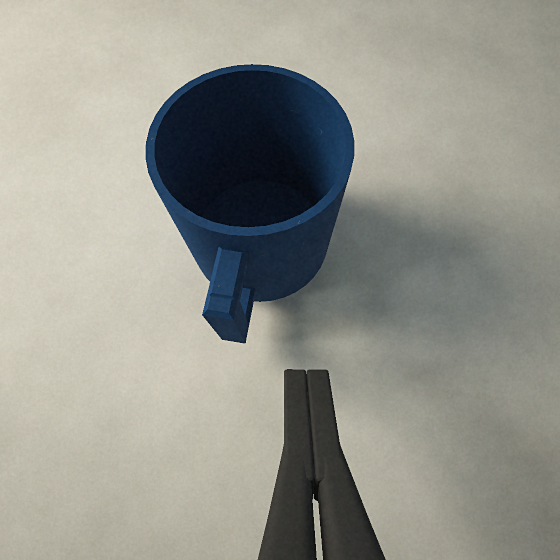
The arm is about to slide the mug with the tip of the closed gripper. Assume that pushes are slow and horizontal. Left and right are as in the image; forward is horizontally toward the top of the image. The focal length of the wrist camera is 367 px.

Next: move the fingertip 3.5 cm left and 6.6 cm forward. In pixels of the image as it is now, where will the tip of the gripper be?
(223, 224)

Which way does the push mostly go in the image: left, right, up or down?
up

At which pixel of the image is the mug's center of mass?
(255, 216)

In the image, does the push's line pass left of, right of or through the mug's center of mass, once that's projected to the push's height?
Left of it

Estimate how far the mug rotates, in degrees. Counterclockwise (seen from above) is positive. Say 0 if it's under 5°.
-23
